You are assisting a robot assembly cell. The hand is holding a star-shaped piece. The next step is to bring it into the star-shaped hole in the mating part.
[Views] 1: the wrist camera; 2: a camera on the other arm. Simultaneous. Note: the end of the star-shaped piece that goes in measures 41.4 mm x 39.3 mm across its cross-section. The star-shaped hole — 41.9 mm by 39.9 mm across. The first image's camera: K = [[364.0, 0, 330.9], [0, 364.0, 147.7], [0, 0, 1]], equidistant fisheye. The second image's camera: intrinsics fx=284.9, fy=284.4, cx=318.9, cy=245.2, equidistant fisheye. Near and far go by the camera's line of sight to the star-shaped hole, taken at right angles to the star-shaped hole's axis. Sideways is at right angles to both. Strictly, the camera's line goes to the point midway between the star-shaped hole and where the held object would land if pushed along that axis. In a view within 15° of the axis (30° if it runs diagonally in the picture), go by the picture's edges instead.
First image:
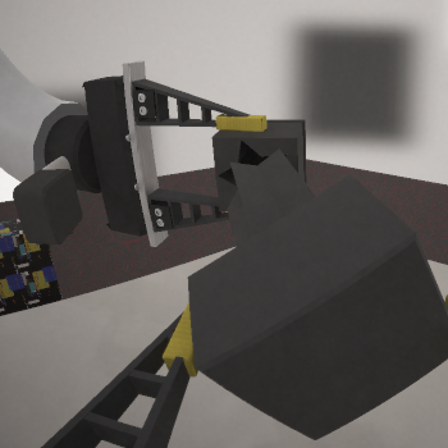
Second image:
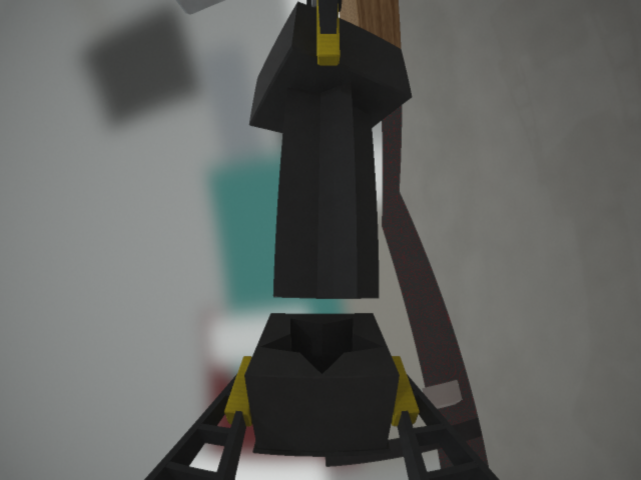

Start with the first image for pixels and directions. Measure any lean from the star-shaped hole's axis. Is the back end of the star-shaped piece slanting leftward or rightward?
It slants rightward.
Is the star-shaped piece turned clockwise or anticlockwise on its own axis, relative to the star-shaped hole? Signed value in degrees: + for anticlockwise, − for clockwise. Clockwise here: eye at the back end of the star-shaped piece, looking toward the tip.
27
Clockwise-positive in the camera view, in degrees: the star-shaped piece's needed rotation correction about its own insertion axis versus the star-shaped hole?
27°
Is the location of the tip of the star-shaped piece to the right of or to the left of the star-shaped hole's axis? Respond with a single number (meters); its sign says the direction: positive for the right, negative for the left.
0.0055
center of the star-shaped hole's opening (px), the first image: [255, 176]
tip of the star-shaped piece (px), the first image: [262, 186]
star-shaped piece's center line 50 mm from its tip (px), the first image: [286, 236]
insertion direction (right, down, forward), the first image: [0.01, -0.30, 0.95]
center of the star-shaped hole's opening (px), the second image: [321, 338]
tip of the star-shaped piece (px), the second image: [322, 298]
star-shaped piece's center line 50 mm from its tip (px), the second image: [324, 170]
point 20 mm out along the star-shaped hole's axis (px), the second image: [321, 285]
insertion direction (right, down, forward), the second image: [0.00, 0.99, 0.17]
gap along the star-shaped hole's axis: 0.0133 m
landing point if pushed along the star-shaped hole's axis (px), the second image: [322, 331]
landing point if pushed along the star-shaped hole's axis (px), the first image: [266, 177]
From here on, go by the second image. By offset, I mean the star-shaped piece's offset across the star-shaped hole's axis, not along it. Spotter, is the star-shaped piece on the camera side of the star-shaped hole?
No
